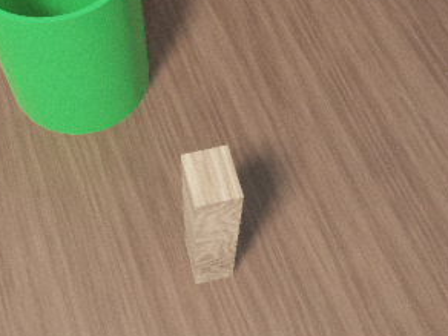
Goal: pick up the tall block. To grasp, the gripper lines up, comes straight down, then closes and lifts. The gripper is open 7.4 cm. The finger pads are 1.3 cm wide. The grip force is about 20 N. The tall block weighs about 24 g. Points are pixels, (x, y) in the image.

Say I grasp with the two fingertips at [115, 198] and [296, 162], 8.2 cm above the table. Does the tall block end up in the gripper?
Yes
